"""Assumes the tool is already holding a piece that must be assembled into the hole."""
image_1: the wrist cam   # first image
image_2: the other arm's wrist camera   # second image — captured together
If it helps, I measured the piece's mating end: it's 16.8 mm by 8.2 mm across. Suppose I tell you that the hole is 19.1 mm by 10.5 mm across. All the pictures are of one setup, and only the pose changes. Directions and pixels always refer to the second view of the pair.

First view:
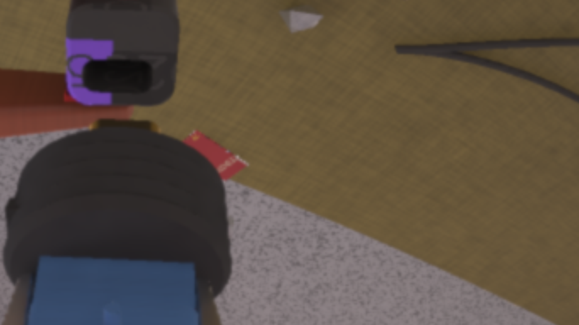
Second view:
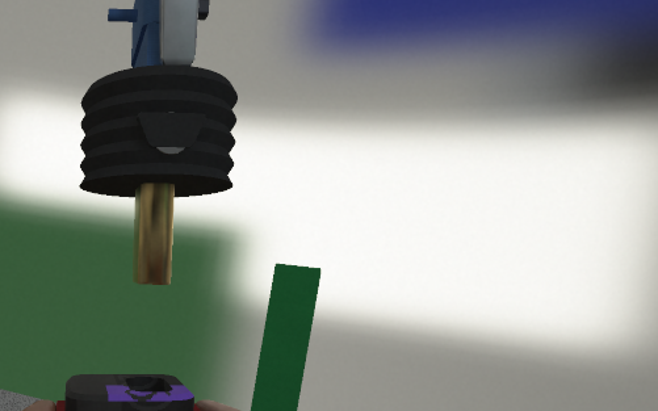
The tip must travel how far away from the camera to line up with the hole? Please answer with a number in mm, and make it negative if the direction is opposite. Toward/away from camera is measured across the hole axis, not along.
-2.2
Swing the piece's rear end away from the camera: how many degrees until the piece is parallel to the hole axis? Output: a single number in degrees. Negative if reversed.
1
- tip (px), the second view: (150, 283)
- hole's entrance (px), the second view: (148, 384)
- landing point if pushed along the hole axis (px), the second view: (149, 382)
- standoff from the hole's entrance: 25.4 mm

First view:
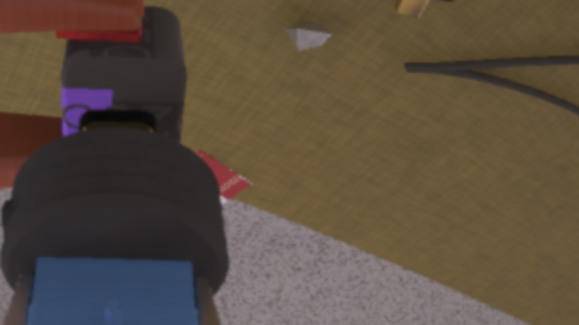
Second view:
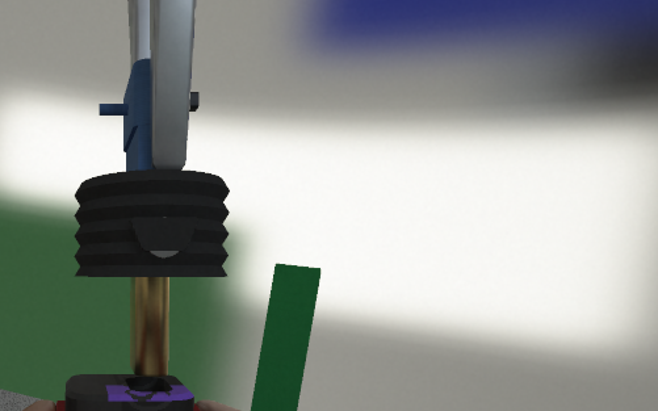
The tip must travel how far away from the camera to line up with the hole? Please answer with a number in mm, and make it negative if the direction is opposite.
0.0
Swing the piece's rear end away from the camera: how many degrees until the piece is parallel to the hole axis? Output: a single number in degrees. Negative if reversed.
0
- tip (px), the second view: (148, 370)
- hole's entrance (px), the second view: (148, 384)
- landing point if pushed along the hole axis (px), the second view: (148, 384)
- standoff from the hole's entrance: 3.4 mm

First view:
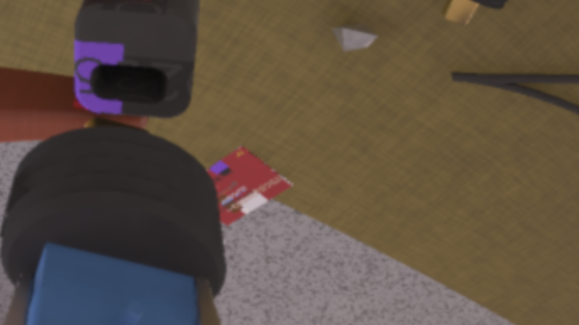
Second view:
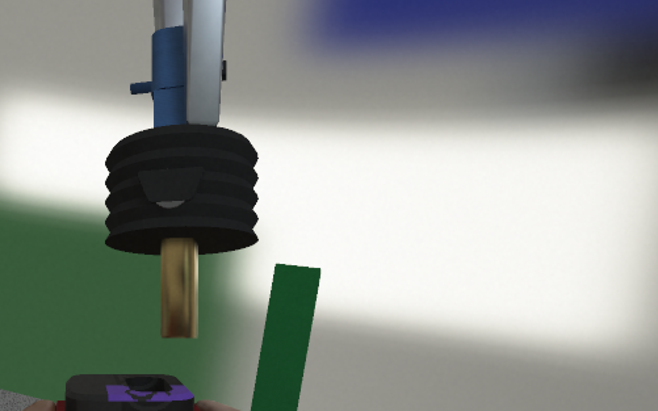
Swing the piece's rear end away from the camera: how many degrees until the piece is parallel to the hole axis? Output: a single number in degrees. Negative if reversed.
-6
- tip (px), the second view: (179, 338)
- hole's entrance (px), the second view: (148, 384)
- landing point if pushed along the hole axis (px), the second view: (179, 384)
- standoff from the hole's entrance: 11.8 mm
